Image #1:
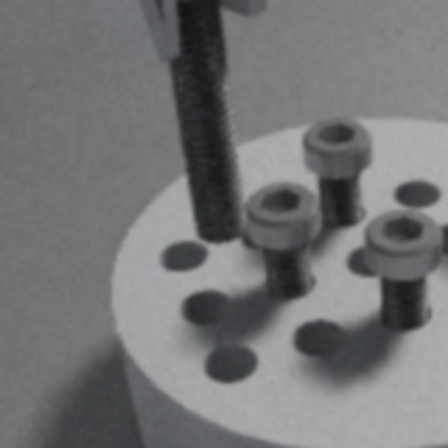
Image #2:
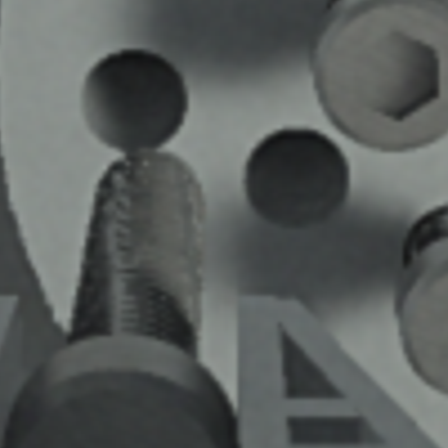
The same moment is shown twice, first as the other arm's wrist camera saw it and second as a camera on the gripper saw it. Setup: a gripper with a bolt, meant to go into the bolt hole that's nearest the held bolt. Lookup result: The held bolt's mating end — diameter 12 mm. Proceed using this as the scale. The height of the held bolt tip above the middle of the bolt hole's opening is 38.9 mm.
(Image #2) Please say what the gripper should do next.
Move the bolt 3 mm to the left. Then slide it straight in.

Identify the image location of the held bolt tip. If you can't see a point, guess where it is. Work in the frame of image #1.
x=221, y=229

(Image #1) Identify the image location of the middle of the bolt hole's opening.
x=230, y=363

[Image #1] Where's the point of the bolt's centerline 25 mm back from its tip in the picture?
x=208, y=135

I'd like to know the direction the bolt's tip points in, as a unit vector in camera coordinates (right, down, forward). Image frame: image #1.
[0.04, 0.71, 0.71]

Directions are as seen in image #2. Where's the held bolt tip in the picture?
x=149, y=198

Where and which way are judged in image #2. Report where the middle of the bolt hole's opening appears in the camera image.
x=133, y=101

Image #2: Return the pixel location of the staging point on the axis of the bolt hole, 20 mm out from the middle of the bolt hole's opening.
x=126, y=147

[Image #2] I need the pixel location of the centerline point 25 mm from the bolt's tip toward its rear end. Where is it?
x=140, y=281

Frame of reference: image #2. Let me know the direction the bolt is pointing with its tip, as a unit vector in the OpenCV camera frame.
[0.00, -0.26, 0.96]

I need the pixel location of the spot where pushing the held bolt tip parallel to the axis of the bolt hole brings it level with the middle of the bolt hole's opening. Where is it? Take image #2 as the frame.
x=160, y=101

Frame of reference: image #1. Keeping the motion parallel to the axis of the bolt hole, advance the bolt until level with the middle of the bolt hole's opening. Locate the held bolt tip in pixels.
x=240, y=356
